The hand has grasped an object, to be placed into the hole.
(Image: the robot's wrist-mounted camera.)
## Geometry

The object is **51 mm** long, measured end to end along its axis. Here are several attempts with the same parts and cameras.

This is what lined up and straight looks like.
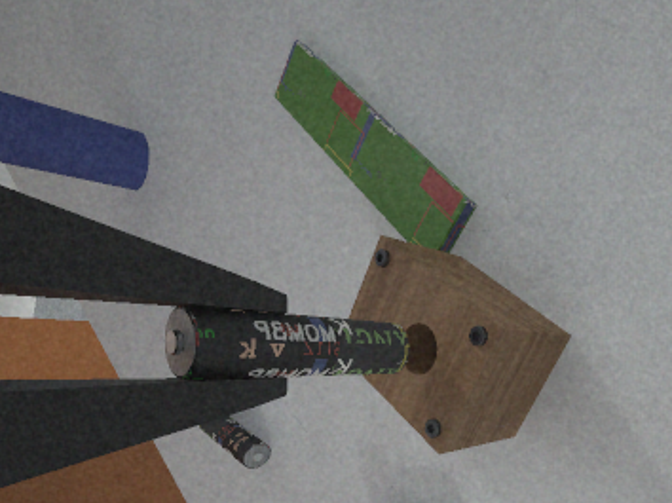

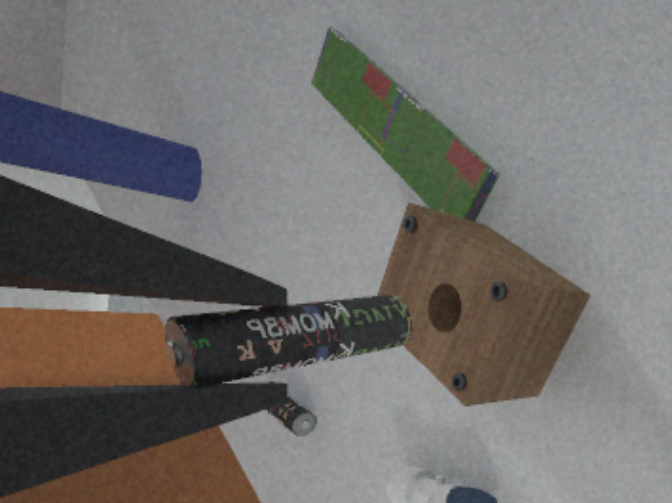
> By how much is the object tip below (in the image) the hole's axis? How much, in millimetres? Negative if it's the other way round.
5

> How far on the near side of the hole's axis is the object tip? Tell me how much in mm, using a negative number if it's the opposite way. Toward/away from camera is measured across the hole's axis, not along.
4

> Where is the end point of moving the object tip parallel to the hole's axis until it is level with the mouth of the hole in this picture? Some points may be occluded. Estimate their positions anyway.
(452, 323)

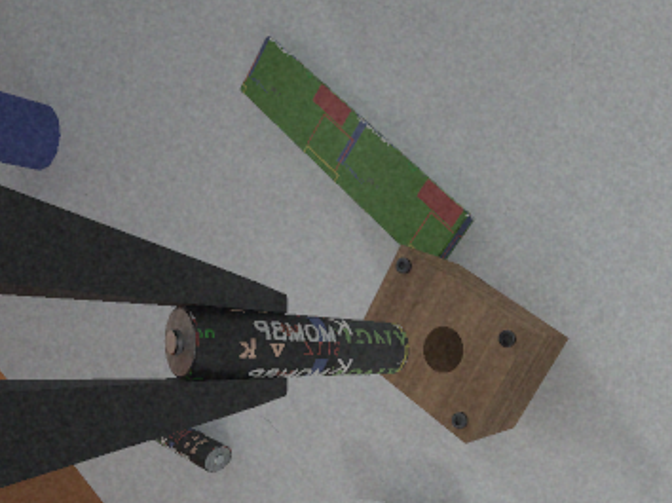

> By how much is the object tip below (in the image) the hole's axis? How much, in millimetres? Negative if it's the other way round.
0

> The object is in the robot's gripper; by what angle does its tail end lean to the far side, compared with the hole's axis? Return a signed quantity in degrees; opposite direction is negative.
11

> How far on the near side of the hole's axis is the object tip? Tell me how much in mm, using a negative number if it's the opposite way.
0

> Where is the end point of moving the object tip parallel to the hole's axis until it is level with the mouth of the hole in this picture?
(443, 349)

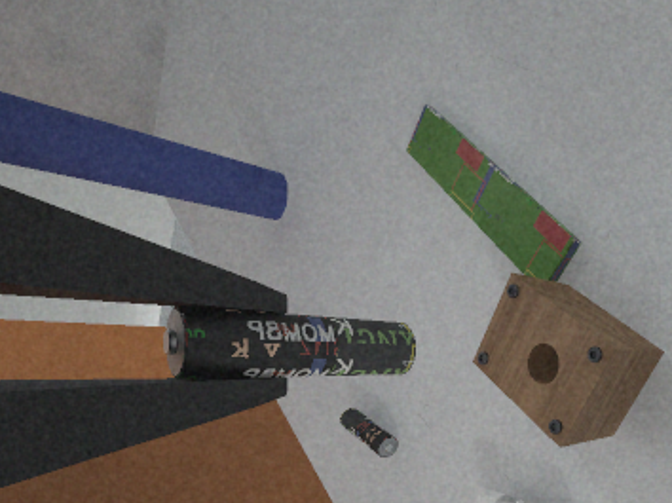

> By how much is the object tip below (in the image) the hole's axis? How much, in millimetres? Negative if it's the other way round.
-4

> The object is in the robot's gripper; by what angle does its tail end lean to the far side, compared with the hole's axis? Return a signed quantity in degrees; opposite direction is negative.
0

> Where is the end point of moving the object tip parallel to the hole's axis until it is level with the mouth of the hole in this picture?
(543, 352)

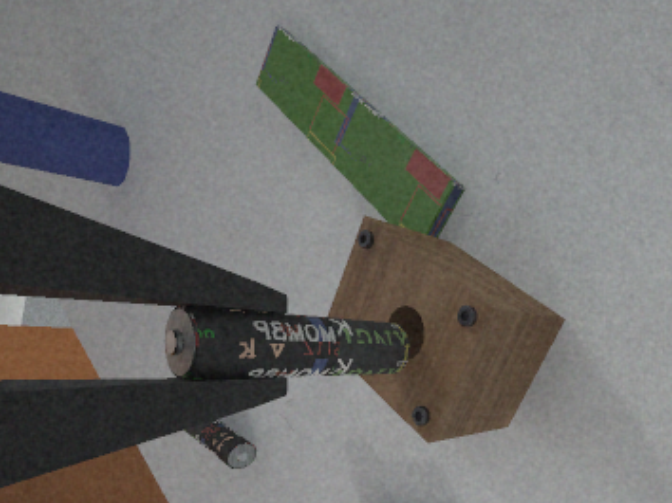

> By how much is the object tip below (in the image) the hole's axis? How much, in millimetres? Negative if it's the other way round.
4

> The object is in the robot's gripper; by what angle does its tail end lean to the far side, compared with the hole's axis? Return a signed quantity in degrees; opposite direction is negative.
1

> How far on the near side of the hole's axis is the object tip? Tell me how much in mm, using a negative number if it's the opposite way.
-2

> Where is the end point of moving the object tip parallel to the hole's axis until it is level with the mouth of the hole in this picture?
(400, 348)

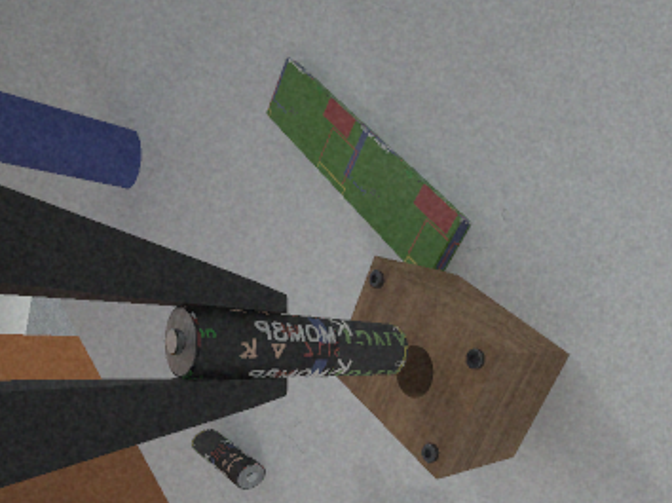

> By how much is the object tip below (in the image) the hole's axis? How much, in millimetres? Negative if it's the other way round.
-6

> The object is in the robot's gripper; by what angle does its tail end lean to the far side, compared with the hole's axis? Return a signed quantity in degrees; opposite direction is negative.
0

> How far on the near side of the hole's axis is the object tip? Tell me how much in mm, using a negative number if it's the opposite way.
-2

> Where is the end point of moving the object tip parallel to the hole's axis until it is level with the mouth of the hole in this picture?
(410, 350)

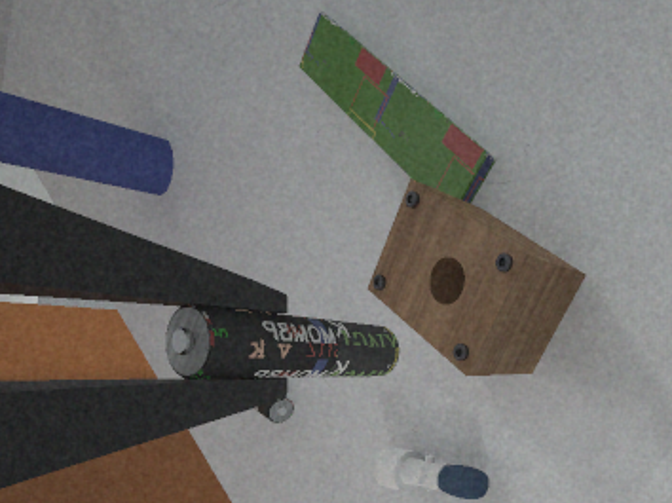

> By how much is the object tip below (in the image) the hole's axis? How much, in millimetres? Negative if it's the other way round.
23

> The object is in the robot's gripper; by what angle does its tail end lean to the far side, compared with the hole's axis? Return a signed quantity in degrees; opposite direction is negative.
-8

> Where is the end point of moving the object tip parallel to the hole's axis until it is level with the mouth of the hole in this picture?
(440, 352)

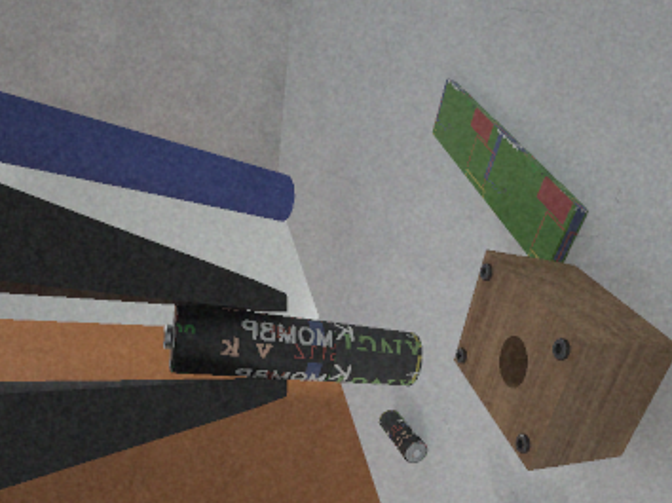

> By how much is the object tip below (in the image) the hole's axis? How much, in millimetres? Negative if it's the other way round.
0

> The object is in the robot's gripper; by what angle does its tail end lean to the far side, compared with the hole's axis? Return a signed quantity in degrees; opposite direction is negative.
-3

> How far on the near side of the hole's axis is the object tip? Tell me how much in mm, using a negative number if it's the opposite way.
-6

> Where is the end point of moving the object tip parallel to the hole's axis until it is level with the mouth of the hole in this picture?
(502, 360)
